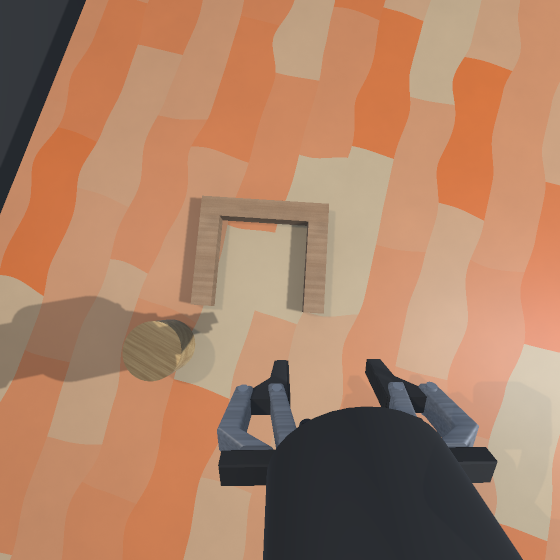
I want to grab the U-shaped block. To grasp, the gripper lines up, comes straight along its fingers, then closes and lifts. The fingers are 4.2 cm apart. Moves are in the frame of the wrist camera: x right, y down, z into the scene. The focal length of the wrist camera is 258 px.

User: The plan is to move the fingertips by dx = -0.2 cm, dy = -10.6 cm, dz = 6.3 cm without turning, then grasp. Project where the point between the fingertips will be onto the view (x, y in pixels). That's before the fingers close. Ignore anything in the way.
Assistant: (309, 205)

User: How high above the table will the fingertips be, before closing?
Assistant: 4.5 cm

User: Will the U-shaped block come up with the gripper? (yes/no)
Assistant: no

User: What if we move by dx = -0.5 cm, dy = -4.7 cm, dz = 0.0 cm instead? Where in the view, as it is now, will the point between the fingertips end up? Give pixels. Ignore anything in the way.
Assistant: (316, 279)

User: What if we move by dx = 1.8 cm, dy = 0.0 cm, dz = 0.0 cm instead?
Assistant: (360, 366)

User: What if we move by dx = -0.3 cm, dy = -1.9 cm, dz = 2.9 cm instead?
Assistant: (314, 322)

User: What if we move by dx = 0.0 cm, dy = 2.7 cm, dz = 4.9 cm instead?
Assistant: (314, 380)
